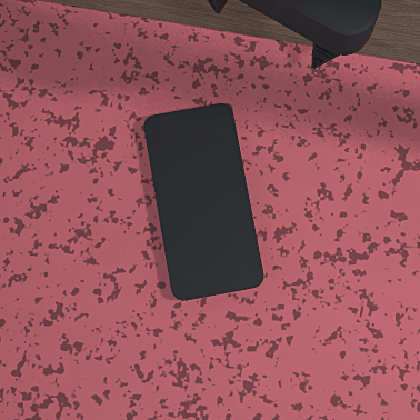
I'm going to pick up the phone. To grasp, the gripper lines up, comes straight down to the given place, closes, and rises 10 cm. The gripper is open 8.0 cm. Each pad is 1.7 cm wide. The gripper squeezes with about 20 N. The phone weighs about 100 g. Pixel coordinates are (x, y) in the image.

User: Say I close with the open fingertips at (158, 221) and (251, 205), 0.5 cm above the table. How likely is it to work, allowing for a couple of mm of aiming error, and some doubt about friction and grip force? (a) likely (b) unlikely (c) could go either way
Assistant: c
